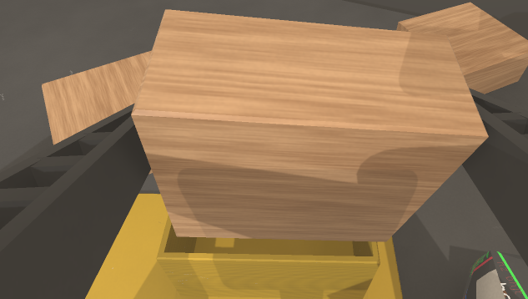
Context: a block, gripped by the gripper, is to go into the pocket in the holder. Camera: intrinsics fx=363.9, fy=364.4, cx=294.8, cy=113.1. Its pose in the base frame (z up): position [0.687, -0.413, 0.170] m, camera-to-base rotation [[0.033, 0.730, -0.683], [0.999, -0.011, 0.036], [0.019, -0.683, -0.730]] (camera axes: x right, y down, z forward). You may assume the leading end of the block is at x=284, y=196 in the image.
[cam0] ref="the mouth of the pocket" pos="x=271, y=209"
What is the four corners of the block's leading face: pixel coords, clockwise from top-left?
x=193, y=156, x=370, y=165, x=382, y=240, x=179, y=235

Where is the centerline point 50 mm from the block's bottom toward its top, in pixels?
x=312, y=80

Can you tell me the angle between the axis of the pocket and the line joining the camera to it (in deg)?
28 degrees

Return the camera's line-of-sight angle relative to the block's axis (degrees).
25 degrees

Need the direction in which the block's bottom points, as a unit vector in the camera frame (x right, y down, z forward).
[-0.13, 0.61, 0.78]

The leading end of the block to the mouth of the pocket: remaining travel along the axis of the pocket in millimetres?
9.0 mm

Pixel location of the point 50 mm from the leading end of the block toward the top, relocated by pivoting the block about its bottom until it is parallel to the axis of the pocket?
x=283, y=62

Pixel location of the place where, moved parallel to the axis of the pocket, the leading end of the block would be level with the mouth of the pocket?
x=284, y=211

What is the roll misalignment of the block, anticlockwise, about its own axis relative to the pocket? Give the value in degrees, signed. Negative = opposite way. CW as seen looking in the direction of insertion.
2

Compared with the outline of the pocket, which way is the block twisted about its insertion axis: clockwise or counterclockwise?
It's twisted counterclockwise.

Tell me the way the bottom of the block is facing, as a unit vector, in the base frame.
[-0.10, -0.11, -0.99]

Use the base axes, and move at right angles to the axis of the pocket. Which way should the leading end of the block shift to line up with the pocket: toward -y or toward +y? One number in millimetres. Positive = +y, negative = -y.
-4.0

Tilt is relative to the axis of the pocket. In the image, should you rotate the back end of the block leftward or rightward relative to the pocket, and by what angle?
Leftward, 6°

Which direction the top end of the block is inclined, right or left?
It is inclined to the right.

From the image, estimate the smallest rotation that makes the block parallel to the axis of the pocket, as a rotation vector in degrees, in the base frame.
[6, -6, 0]

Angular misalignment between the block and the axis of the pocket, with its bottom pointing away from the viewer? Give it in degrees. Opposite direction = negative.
6

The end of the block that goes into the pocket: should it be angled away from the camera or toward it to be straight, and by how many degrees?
Toward the camera, 6°
